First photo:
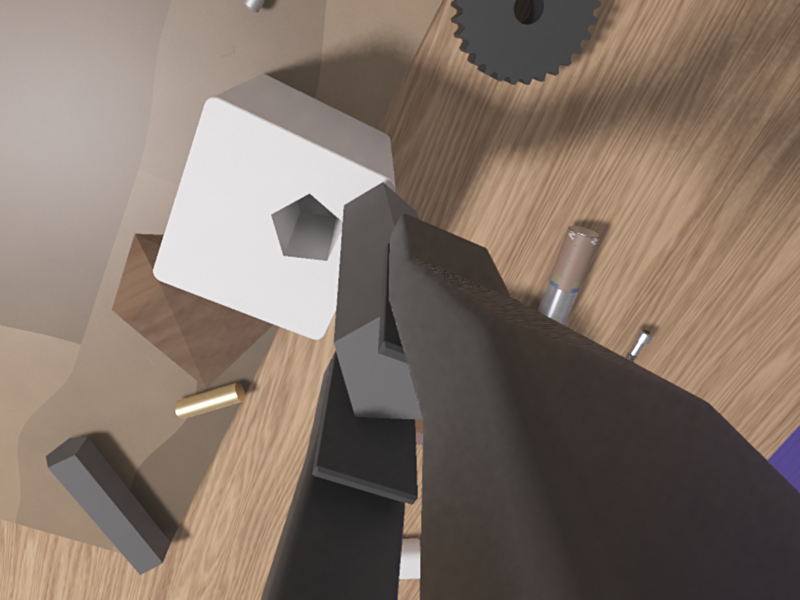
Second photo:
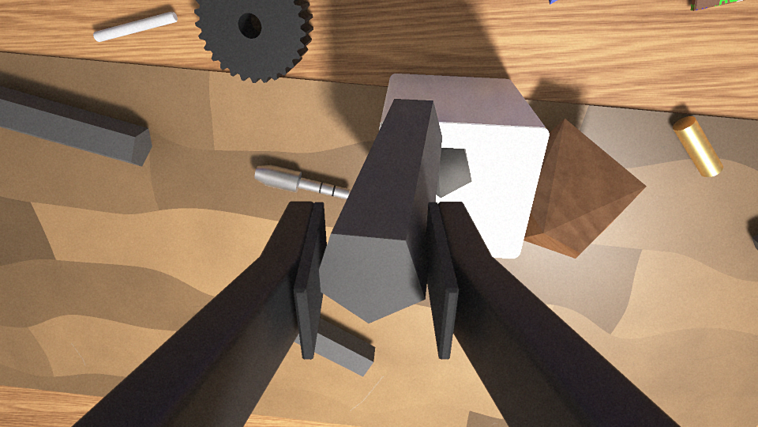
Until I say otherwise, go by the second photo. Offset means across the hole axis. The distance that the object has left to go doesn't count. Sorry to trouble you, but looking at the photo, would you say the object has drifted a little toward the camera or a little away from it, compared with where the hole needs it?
toward
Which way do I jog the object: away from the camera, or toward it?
away
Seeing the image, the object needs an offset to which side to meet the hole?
The right
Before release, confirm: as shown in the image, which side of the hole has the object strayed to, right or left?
Left
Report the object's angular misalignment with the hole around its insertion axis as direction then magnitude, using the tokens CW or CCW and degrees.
CCW 2
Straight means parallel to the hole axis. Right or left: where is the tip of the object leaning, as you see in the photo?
right
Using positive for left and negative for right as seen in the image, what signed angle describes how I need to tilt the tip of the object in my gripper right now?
5°
